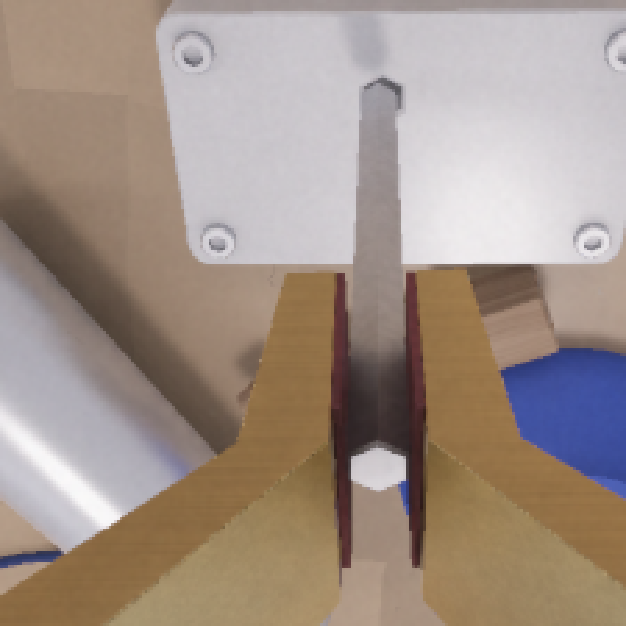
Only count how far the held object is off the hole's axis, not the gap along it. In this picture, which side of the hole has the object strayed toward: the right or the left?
It has strayed toward the left.
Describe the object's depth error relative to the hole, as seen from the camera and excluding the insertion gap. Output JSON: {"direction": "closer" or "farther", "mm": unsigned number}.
{"direction": "closer", "mm": 2.4}
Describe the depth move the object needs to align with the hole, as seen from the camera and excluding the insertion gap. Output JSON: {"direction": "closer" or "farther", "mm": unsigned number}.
{"direction": "farther", "mm": 2.4}
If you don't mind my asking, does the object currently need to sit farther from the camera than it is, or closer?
farther
